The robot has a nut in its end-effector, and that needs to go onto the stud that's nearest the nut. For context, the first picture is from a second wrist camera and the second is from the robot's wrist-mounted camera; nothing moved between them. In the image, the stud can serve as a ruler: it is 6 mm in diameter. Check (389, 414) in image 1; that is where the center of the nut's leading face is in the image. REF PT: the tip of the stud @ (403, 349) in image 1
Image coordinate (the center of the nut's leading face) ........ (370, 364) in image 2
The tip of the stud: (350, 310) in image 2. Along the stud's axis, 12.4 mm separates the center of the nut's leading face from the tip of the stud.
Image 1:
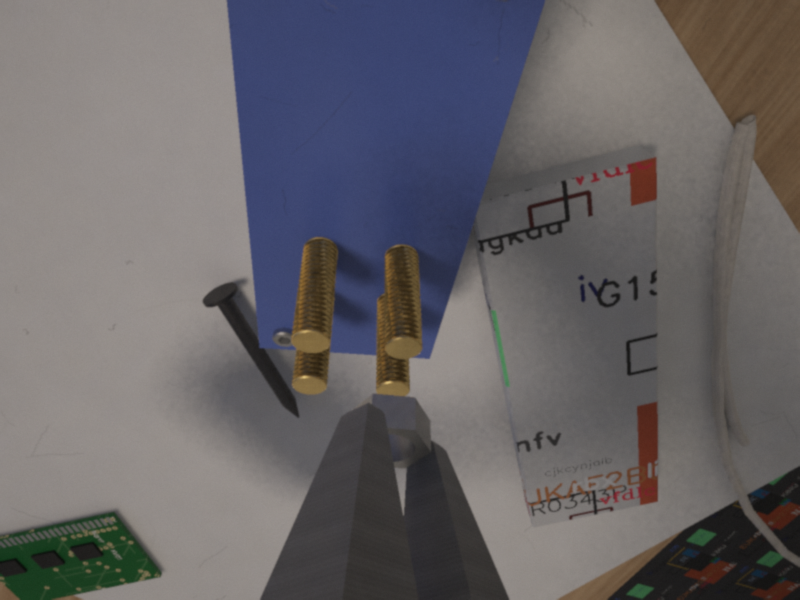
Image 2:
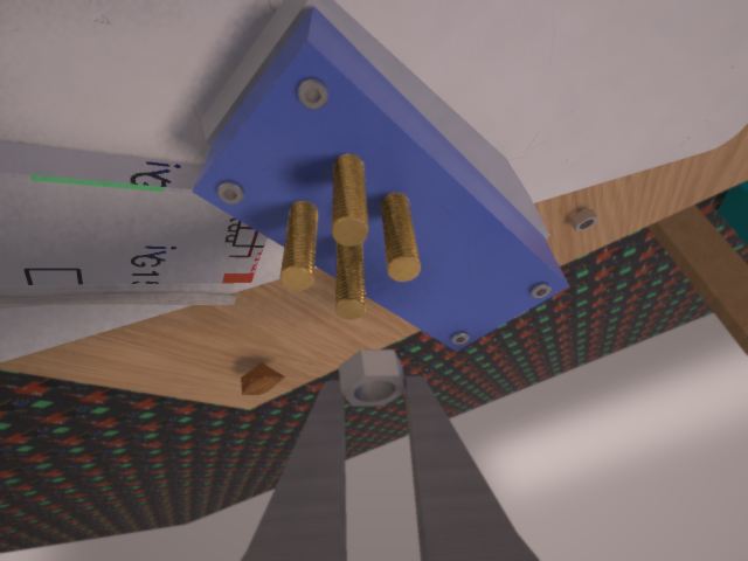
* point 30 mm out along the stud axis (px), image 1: (408, 559)
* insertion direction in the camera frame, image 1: [-0.01, -0.77, 0.64]
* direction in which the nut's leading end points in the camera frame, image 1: [0.02, -0.70, 0.71]
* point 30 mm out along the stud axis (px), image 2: (352, 472)
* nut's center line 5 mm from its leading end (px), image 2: (374, 391)
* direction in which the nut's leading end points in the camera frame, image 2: [-0.15, -0.73, 0.67]
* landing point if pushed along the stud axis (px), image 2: (367, 309)
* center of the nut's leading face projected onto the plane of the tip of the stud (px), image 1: (389, 339)
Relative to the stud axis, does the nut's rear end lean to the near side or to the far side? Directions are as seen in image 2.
far side
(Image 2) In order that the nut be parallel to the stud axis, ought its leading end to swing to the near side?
no
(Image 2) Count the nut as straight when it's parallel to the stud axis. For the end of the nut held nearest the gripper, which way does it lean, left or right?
right
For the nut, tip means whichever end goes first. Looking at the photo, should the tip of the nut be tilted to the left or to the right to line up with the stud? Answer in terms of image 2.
To the right.
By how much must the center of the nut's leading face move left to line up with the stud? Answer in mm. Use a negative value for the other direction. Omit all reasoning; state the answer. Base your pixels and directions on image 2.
3
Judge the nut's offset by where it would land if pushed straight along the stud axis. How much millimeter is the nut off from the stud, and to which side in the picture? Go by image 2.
3 mm to the right
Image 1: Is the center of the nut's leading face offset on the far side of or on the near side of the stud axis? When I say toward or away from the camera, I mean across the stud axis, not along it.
near side
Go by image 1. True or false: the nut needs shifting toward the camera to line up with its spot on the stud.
False
